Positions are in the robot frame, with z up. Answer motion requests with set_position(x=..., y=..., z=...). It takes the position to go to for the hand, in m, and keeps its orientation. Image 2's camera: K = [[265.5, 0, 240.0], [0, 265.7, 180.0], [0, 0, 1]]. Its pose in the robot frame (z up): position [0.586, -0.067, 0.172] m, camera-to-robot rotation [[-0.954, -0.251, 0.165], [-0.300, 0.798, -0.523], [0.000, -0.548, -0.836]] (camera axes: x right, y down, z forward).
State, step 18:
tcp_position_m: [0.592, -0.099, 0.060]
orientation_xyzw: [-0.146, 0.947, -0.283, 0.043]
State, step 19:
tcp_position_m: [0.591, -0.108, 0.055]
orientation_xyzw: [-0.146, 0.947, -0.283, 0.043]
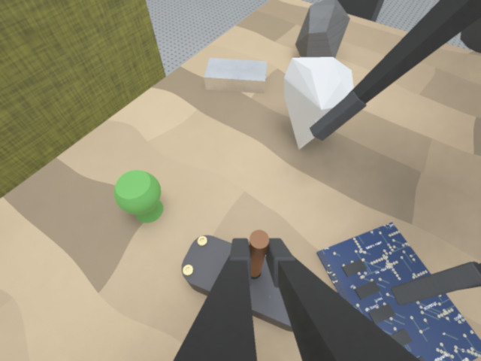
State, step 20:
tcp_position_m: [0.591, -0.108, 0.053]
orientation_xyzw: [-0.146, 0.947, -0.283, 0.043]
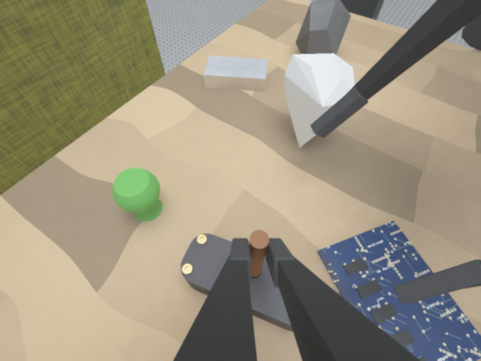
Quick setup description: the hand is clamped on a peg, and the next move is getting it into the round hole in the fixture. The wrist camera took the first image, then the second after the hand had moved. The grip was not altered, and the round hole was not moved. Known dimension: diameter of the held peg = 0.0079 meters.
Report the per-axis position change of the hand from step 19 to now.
[0.000, 0.000, -0.002]

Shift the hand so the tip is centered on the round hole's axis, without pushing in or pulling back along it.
set_position(x=0.591, y=-0.108, z=0.053)

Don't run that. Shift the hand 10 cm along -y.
set_position(x=0.591, y=-0.208, z=0.053)
